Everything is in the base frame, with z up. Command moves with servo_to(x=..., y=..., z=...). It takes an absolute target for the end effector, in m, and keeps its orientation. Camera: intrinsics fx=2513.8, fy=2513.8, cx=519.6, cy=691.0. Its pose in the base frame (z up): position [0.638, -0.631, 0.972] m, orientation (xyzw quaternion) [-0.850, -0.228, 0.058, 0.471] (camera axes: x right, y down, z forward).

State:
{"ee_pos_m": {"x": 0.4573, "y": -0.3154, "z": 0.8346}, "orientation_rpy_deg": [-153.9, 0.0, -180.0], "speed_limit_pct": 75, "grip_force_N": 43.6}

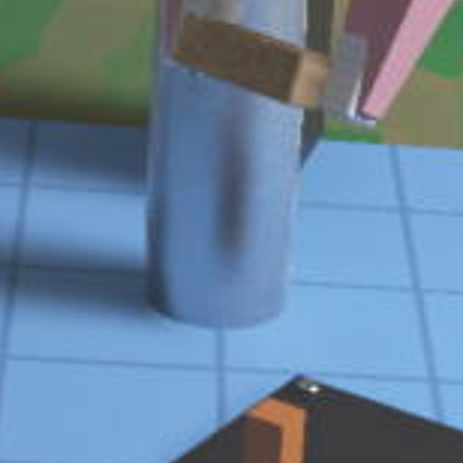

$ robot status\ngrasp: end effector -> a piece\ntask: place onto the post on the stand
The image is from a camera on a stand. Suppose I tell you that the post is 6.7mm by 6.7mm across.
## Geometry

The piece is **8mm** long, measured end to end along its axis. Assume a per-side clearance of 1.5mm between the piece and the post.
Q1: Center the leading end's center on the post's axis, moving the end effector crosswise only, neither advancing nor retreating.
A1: servo_to(x=0.4665, y=-0.3203, z=0.8346)
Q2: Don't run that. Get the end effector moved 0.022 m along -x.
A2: servo_to(x=0.4353, y=-0.3154, z=0.8346)
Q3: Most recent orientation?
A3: [-153.9, 0.0, -180.0]
